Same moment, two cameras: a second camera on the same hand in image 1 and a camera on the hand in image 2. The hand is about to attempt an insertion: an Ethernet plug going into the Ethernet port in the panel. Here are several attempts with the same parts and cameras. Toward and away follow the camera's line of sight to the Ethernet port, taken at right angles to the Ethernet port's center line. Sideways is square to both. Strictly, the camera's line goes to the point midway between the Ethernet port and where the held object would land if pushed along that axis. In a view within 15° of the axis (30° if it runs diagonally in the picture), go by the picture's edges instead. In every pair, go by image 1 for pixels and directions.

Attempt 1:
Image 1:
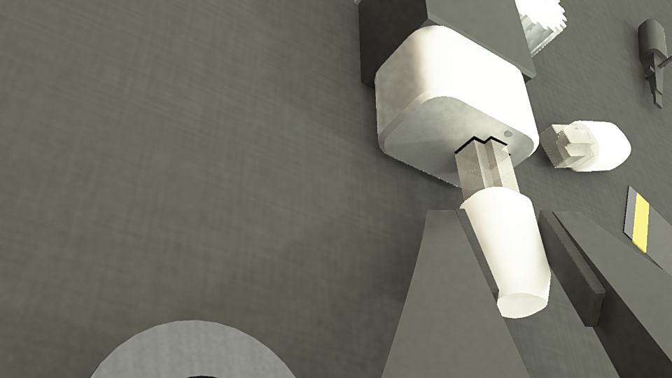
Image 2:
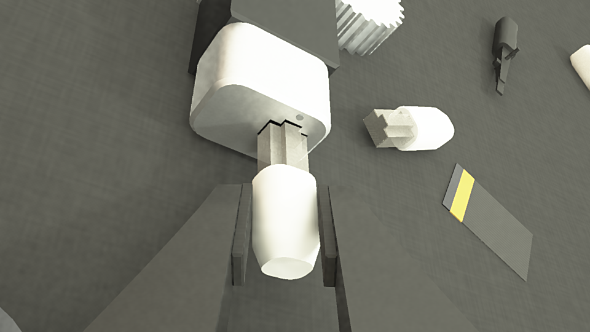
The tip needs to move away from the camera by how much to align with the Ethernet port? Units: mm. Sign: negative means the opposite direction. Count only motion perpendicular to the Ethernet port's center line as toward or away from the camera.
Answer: 0.1

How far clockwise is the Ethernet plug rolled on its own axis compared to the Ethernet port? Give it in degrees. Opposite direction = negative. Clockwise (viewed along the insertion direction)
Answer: 0

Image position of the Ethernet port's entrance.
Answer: [482, 153]

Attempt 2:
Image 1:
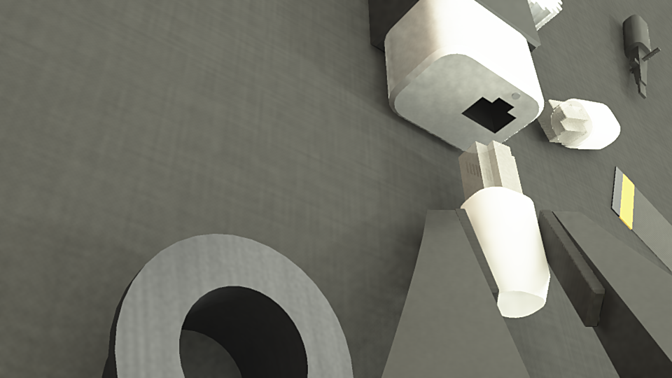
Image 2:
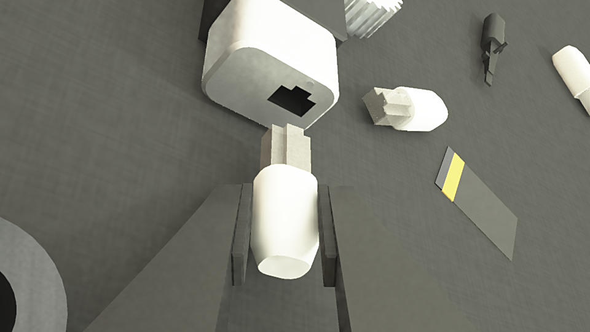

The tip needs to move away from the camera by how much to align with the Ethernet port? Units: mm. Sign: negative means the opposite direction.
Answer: -2.8

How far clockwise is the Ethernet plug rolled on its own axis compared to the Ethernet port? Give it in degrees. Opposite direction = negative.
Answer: -8

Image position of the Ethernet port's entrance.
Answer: [488, 115]

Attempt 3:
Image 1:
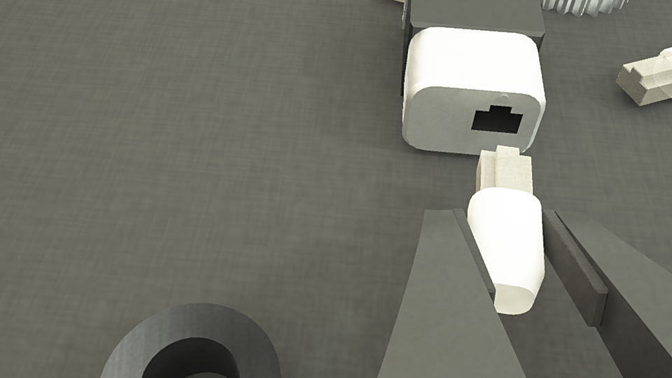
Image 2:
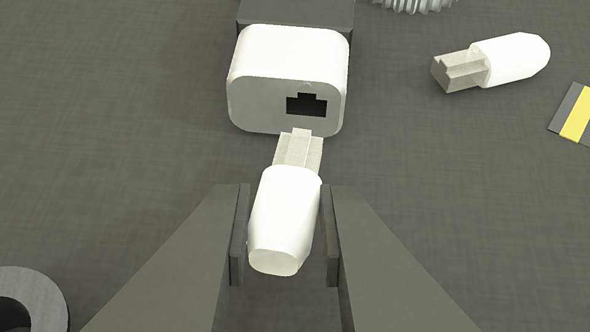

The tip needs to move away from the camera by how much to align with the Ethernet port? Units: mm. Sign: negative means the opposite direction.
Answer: 2.1

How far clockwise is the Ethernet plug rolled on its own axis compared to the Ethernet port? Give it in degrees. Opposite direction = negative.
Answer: 0

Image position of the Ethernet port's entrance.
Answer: [496, 122]

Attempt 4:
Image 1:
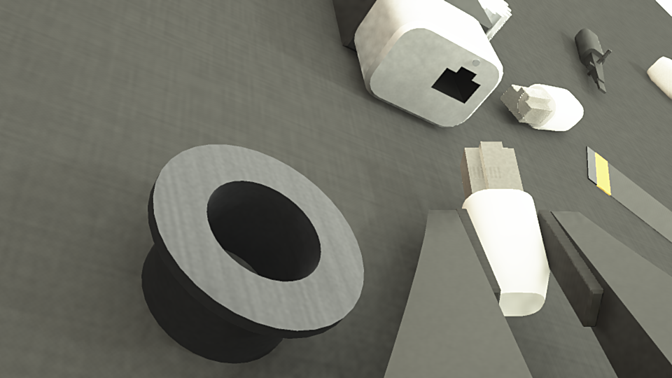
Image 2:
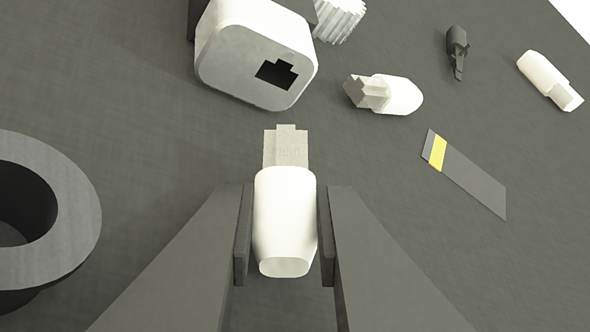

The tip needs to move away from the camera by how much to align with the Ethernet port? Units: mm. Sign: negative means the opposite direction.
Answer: 0.1

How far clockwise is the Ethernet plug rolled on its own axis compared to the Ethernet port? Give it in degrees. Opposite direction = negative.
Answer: -31

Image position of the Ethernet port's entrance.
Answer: [455, 86]
